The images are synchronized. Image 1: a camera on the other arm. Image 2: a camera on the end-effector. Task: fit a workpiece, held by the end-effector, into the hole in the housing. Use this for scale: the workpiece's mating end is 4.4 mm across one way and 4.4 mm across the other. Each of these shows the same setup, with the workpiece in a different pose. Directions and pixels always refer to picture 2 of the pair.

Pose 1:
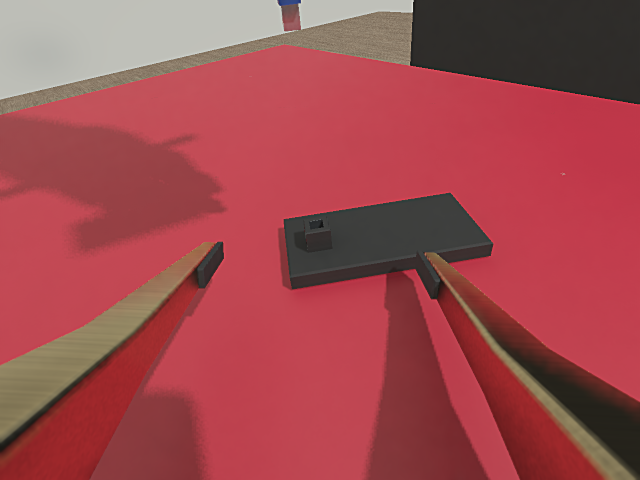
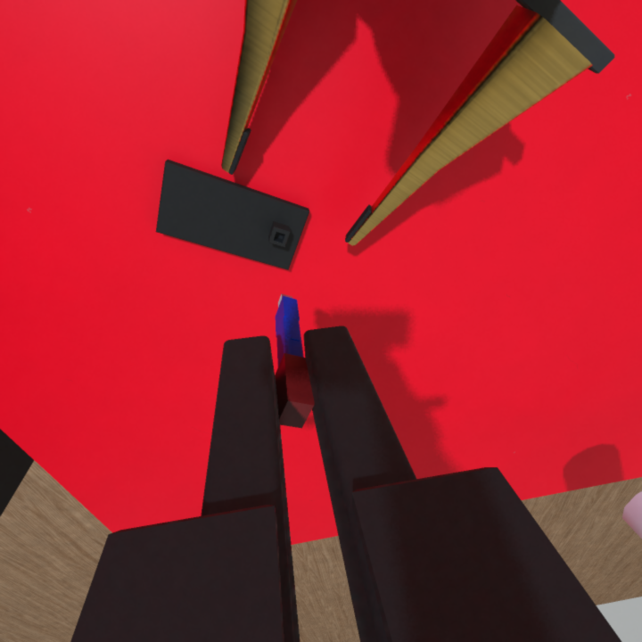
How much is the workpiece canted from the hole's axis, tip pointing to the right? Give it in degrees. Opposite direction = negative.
0
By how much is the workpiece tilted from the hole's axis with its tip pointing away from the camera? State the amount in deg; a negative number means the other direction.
0
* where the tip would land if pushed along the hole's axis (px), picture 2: [279, 237]
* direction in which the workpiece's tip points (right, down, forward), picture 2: [-0.11, -0.58, 0.81]

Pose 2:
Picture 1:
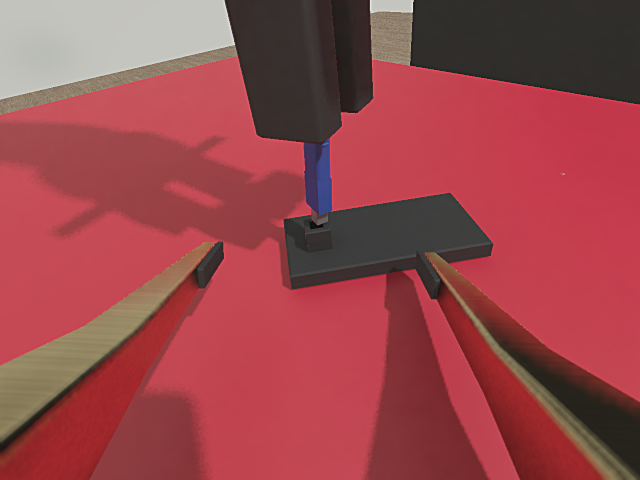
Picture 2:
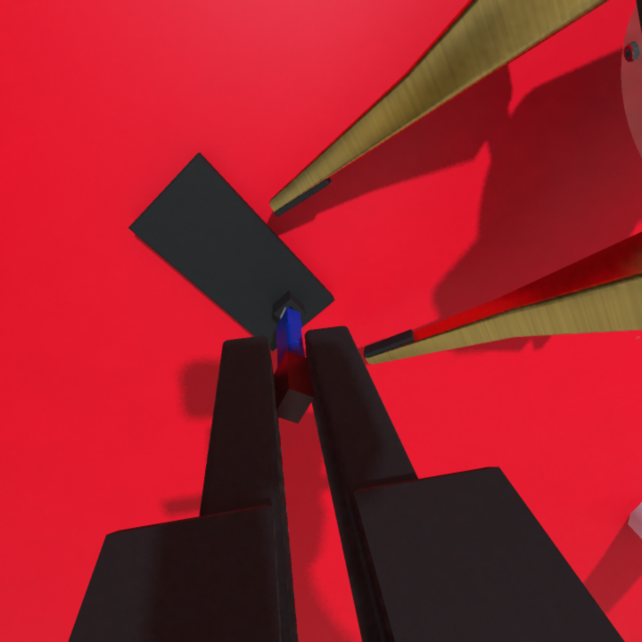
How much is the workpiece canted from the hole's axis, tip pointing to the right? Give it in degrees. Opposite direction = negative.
2
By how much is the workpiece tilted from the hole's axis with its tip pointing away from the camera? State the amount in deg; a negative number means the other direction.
3
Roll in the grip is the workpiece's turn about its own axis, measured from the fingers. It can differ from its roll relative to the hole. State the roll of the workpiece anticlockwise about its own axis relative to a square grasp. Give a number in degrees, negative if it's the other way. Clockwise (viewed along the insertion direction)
-31
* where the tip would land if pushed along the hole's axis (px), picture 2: [287, 312]
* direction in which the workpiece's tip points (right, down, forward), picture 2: [-0.09, -0.44, 0.89]

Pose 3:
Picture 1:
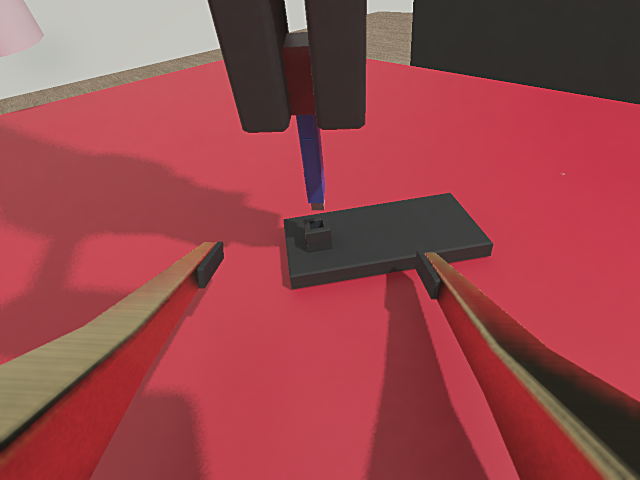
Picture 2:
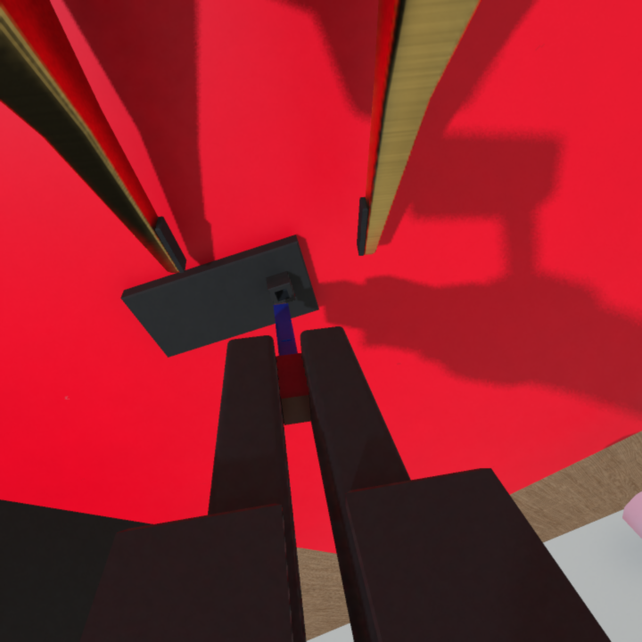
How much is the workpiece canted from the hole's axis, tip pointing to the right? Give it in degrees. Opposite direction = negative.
1
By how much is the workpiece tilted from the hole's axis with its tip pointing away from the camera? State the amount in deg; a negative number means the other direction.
10
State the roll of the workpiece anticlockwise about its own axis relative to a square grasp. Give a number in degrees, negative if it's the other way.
0
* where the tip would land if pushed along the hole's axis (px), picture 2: [278, 296]
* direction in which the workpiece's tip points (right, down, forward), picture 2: [-0.15, -0.50, 0.86]

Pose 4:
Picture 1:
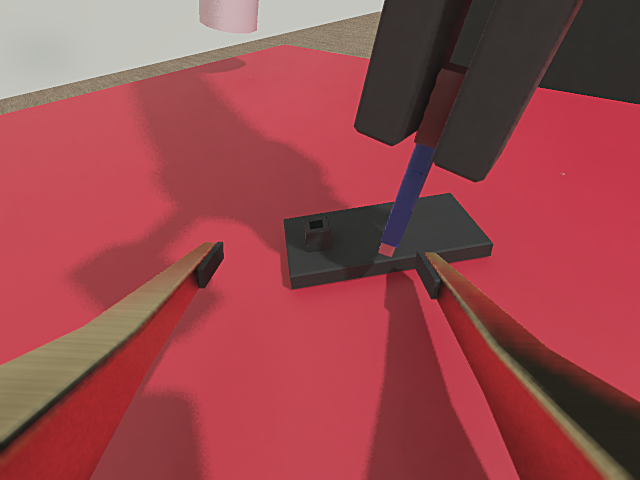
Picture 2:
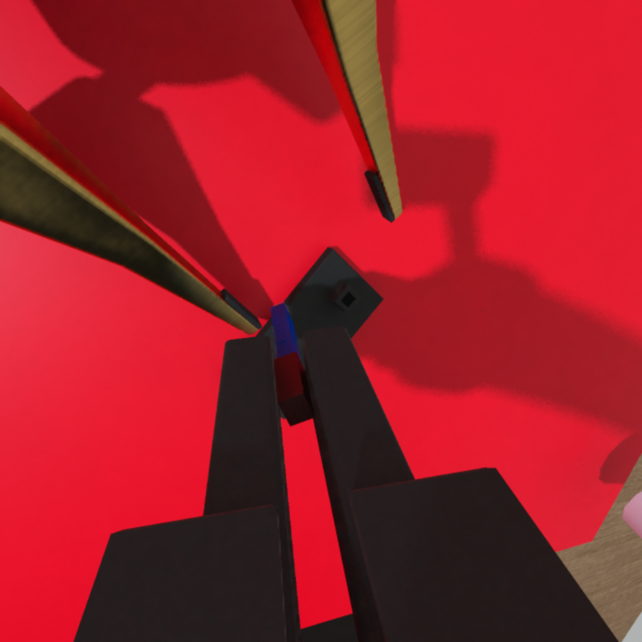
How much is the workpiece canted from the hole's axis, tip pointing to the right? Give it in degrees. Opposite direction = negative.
13
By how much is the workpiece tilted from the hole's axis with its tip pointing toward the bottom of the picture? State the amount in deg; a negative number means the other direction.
-9
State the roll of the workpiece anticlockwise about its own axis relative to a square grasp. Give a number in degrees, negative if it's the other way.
16
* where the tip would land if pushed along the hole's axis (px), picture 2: [280, 307]
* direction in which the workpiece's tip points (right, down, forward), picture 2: [-0.15, -0.50, 0.86]

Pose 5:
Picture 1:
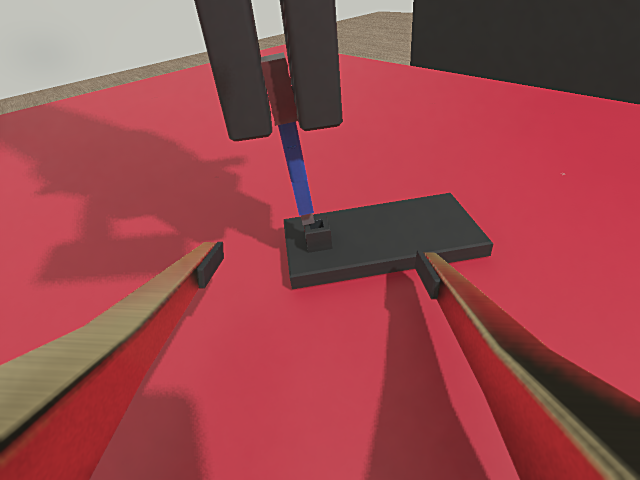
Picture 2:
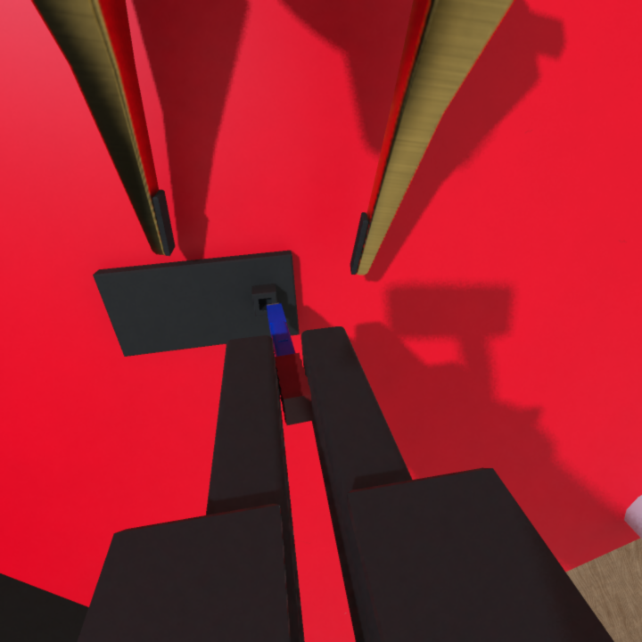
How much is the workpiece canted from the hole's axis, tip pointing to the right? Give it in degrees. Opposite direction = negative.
-4
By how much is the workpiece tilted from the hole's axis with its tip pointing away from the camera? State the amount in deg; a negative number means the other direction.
-2
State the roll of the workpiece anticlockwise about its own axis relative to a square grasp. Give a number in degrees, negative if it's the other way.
0
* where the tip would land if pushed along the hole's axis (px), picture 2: [273, 307]
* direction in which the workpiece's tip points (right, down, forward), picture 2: [-0.21, -0.49, 0.85]

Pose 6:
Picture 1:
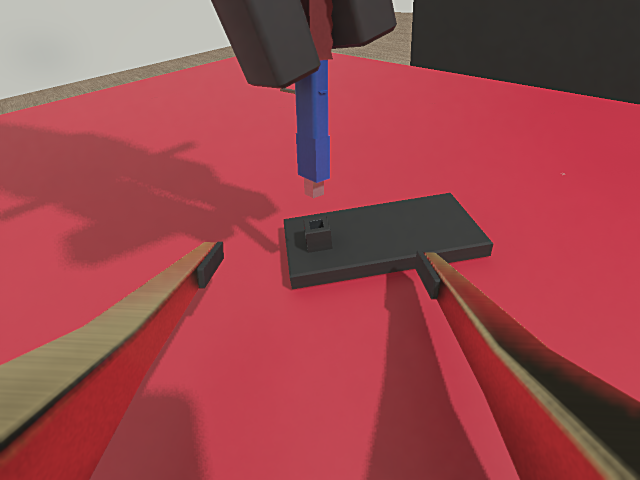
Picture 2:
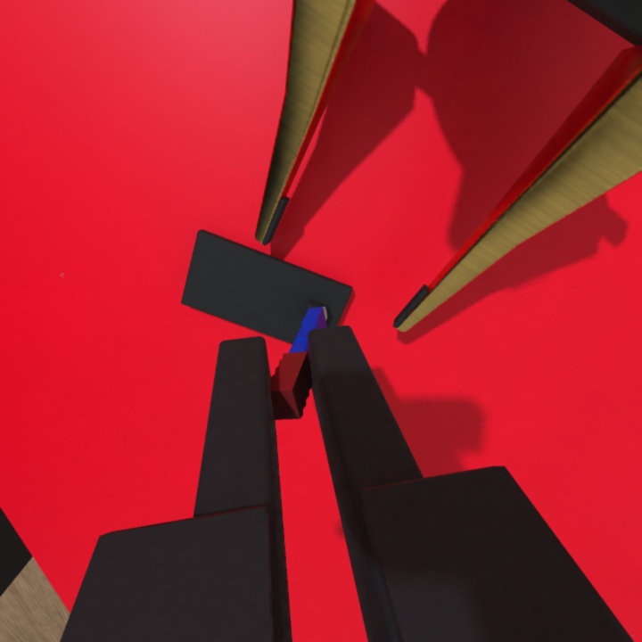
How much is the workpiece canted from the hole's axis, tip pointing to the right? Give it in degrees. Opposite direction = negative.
7
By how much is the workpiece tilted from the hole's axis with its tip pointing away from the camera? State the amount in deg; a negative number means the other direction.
-6
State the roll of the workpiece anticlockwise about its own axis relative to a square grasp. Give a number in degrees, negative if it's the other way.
8
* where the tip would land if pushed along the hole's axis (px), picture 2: [322, 297]
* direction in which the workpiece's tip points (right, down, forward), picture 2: [0.19, -0.45, 0.88]
